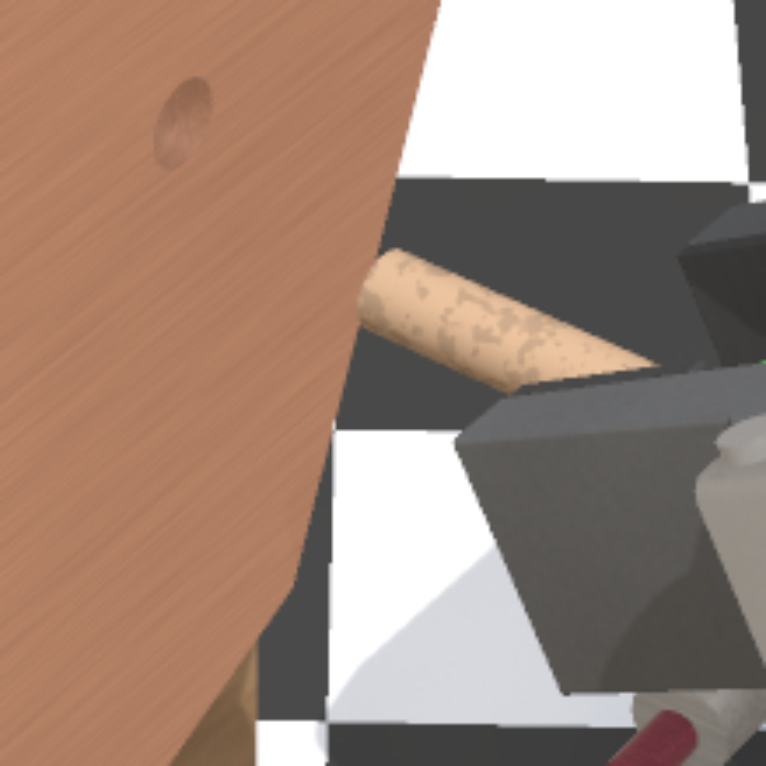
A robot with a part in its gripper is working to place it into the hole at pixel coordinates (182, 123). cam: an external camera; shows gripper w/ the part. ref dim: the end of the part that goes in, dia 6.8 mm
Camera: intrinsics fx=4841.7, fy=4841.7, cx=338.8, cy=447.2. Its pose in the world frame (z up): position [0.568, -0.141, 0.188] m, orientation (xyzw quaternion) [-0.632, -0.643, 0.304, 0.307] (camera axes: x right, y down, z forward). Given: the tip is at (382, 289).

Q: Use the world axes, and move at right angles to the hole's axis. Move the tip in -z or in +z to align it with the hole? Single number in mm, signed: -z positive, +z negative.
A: -11.6
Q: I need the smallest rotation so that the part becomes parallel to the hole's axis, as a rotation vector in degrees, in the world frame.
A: [0, 0, 1]
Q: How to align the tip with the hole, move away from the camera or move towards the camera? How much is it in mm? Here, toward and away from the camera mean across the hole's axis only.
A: Towards, 11.0 mm
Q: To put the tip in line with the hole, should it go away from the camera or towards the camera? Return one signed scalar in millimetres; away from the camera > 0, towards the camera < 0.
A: -11.0
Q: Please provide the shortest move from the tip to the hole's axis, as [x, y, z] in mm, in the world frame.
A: [3.6, -2.5, 11.6]
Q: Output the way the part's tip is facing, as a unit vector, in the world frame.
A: [-0.58, -0.81, 0.00]
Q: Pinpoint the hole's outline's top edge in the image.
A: (202, 78)
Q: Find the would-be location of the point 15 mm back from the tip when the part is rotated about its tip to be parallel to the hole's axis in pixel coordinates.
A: (543, 358)
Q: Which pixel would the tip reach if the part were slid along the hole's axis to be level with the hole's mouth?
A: (217, 217)
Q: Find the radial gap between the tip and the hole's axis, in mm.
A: 12.4 mm
